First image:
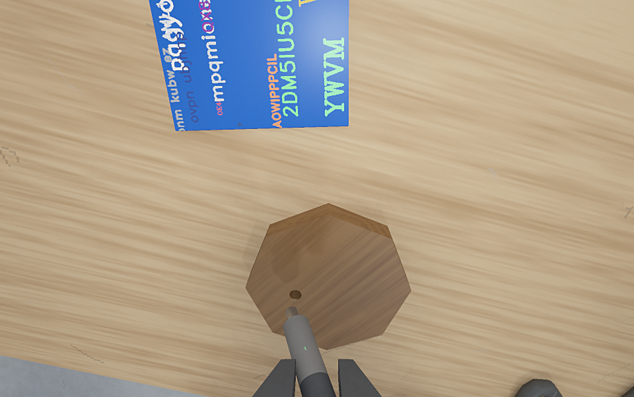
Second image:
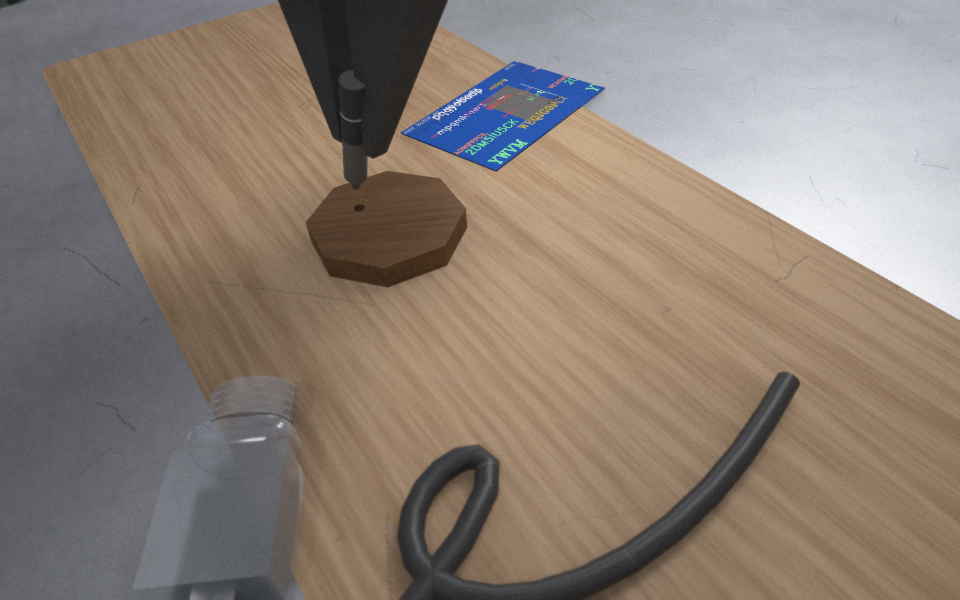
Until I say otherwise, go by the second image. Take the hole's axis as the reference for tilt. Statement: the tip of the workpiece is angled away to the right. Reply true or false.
false
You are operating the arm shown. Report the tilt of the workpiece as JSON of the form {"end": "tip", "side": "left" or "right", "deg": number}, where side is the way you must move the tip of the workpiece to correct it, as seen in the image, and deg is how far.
{"end": "tip", "side": "right", "deg": 7}
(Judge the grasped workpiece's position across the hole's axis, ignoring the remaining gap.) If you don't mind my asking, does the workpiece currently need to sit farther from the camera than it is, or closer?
closer
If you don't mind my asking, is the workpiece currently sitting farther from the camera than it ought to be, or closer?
farther
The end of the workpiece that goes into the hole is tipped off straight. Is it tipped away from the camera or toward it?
away
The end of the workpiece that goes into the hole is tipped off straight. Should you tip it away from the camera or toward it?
toward
